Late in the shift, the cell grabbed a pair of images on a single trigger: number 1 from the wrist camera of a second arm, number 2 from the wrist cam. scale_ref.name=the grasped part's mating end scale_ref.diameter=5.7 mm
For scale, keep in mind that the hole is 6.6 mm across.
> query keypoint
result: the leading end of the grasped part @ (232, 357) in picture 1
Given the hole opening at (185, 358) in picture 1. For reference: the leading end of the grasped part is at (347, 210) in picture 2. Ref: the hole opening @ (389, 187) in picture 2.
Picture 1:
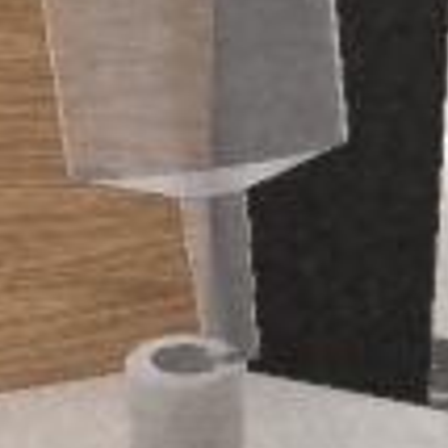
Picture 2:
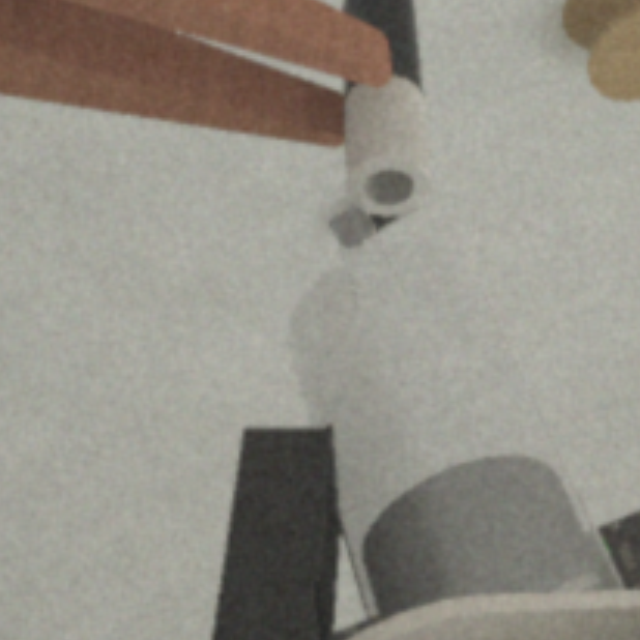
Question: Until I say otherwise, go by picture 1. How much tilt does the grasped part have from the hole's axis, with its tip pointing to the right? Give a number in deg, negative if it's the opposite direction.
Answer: 8
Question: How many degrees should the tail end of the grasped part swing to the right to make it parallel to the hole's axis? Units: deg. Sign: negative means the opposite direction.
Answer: 8
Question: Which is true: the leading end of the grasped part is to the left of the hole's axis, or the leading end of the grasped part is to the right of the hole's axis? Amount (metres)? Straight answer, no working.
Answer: right, 0.0042 m
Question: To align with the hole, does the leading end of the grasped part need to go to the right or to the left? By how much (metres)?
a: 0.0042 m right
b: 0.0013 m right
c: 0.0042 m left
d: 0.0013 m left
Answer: c
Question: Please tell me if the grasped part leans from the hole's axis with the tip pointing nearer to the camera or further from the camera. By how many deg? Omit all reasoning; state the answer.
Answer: nearer, 12°
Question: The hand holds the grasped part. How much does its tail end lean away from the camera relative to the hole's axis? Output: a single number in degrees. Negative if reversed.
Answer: 12
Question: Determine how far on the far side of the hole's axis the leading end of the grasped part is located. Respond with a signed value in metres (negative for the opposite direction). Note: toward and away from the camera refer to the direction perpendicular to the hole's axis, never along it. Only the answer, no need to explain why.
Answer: -0.0039
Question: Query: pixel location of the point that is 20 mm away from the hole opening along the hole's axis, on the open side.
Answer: (185, 141)
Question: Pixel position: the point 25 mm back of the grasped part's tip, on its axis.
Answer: (195, 62)
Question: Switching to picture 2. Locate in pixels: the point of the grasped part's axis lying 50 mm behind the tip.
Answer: (482, 573)
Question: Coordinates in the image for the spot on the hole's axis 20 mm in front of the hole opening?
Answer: (396, 314)
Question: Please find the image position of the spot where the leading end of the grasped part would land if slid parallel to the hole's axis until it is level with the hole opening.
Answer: (346, 199)
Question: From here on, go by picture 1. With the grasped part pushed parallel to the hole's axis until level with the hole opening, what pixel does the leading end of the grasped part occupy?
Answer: (232, 378)
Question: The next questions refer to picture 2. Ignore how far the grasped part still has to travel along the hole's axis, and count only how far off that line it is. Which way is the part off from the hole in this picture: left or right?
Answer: left
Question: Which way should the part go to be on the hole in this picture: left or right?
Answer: right
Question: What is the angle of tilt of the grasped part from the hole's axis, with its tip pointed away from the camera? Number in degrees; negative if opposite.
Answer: 1
